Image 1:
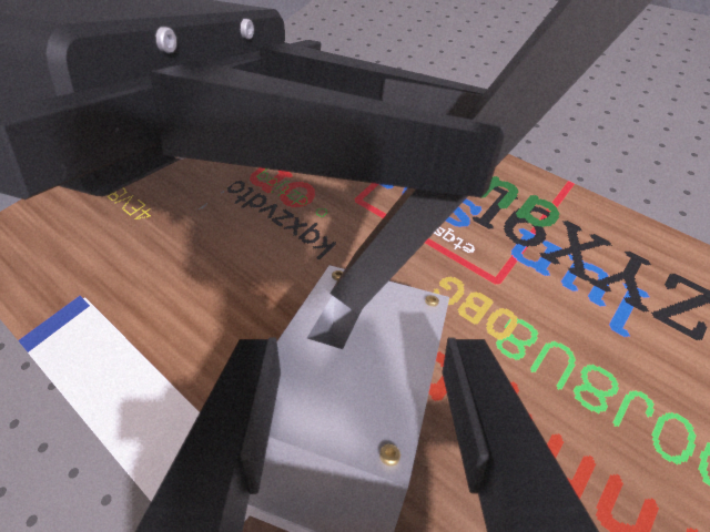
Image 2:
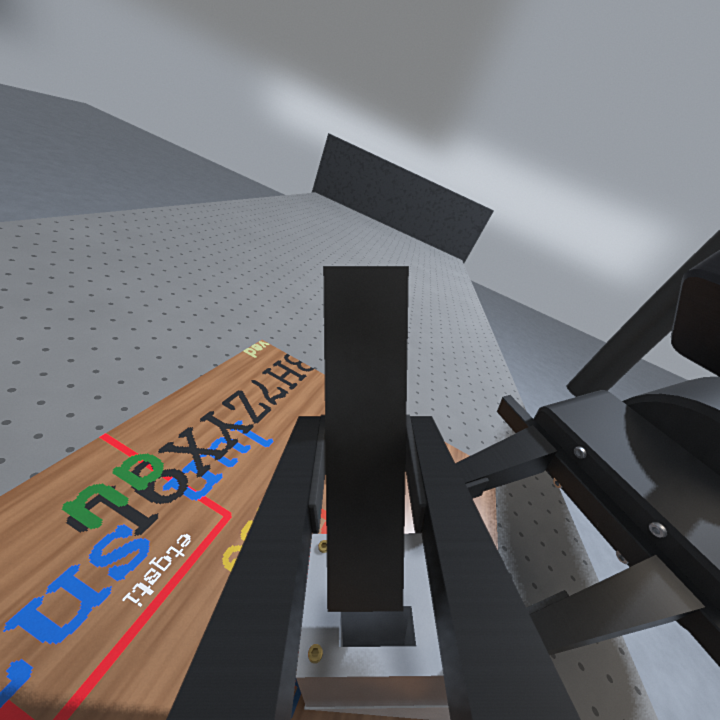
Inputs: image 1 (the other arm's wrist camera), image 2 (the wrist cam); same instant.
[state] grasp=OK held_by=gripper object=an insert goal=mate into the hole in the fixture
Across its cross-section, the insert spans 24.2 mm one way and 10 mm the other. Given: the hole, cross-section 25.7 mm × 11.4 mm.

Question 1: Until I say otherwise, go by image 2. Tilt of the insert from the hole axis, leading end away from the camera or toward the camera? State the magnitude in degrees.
27 deg toward
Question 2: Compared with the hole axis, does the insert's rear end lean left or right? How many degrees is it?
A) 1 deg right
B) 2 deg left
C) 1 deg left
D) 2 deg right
B
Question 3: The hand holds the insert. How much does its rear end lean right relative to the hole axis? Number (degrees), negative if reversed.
-2
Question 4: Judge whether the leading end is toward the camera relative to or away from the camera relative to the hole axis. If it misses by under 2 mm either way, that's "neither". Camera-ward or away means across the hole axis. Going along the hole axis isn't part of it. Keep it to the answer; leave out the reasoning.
away
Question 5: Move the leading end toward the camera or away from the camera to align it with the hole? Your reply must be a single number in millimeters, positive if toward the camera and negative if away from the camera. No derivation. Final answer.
3
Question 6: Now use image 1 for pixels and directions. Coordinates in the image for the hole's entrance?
[338, 317]
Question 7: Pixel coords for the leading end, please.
[356, 280]
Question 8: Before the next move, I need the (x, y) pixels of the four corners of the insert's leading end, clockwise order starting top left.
[355, 251], [379, 269], [357, 314], [329, 293]
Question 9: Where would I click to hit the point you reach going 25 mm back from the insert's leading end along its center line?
[404, 225]
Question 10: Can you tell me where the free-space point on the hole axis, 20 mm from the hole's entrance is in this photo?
[344, 265]
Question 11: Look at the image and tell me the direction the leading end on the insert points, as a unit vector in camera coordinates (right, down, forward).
[-0.51, 0.62, 0.59]
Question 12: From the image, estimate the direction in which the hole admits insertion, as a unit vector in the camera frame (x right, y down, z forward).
[-0.10, 0.82, 0.56]
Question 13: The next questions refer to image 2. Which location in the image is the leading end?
[365, 598]
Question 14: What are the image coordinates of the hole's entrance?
[376, 625]
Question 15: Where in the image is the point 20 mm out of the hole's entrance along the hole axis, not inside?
[378, 600]
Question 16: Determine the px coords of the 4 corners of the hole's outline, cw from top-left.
[340, 606], [411, 605], [416, 646], [338, 647]
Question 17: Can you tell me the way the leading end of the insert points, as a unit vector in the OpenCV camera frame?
[0.00, 0.99, 0.11]
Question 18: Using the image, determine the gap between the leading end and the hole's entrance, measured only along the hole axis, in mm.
13
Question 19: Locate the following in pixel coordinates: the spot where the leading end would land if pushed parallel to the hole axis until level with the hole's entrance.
[364, 614]
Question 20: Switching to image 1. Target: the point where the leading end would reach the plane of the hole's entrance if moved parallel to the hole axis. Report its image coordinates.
[352, 312]
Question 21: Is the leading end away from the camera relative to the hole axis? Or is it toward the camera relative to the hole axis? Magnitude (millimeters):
3 mm away
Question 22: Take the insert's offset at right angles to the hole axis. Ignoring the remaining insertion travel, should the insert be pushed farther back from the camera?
No.
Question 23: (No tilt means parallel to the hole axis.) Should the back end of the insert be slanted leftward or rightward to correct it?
It should be slanted leftward.
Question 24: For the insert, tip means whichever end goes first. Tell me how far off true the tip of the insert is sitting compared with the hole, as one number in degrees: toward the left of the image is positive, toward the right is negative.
26°
